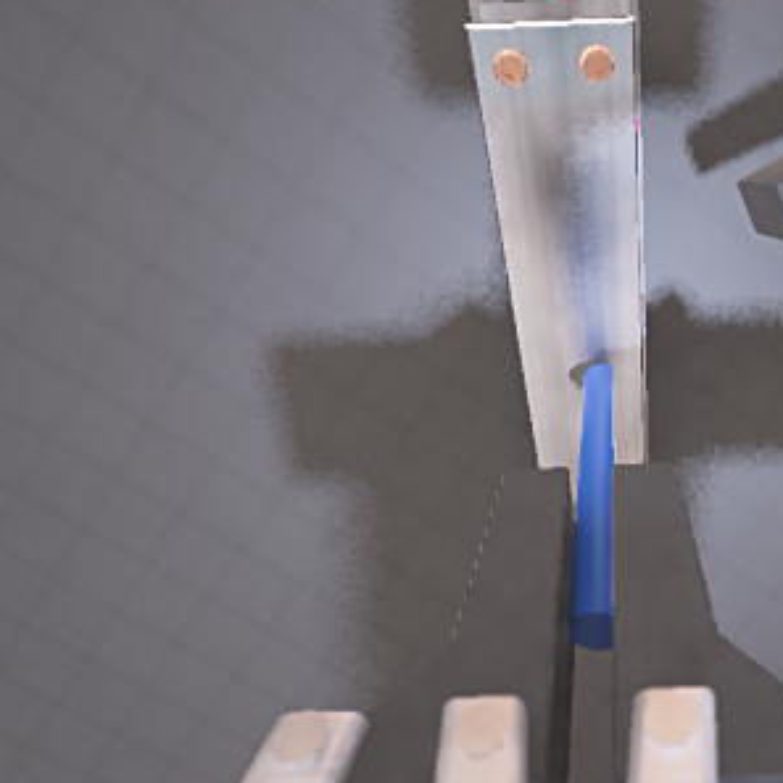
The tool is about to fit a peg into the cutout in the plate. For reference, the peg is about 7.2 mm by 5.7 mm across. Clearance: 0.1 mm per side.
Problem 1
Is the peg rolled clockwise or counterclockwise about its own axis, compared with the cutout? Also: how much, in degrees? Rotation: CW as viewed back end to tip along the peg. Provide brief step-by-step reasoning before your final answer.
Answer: Across its tip, its midline runs from (587, 380) to (617, 379)
Matched to the cutout, that would run from (587, 380) to (617, 379)
So it's rolled about 0°
Answer: 0°
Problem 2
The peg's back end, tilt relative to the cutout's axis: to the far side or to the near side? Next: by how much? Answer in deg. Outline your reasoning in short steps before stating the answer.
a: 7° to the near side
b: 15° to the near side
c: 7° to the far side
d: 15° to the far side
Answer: Tip at (602, 379)
50 mm back along its center line: (599, 588)
If it were straight, that would be at (613, 615)
The difference has a component of 25.3 px to the near side
At about 4.46 px/mm, that's 25.3 / 4.46 = 5.7 mm
Its back end leans asin(5.7 / 50) = 7° that way, so its tip points to the far side
Answer: a
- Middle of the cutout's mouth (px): (587, 377)
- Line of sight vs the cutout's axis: 39°
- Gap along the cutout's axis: 2.0 mm
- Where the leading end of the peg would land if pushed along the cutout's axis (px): (602, 373)
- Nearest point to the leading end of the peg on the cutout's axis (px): (587, 383)
